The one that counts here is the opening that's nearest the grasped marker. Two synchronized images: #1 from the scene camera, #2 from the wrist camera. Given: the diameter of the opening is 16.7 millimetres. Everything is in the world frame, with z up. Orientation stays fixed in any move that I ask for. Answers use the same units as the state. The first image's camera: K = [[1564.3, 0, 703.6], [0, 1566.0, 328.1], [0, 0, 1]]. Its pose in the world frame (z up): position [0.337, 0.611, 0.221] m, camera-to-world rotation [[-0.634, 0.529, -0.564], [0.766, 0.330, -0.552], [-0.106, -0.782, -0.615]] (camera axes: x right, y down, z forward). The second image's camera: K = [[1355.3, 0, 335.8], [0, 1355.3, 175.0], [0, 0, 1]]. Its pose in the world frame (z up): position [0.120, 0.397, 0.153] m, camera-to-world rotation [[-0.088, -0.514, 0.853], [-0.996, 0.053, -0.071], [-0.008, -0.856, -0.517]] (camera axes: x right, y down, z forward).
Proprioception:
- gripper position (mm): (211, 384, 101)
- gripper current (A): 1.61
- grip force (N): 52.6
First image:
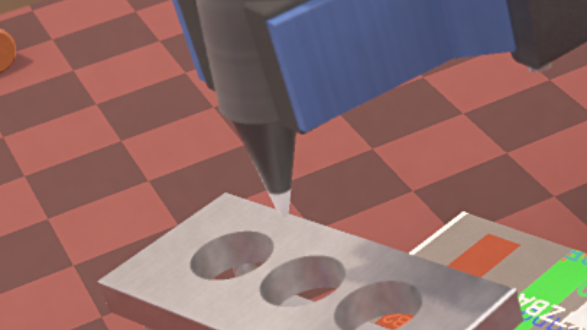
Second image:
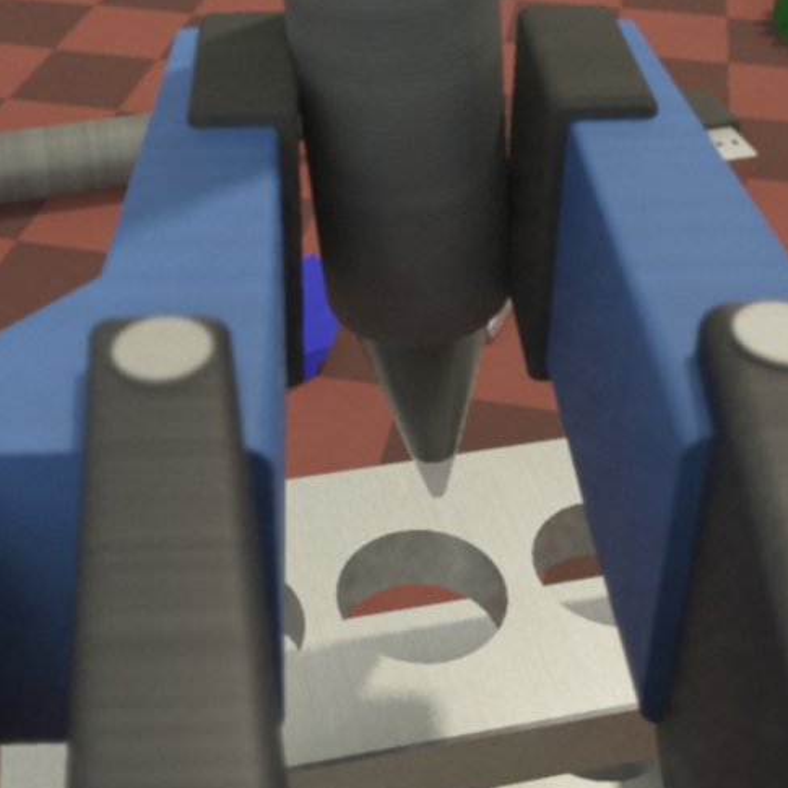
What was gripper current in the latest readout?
1.61 A
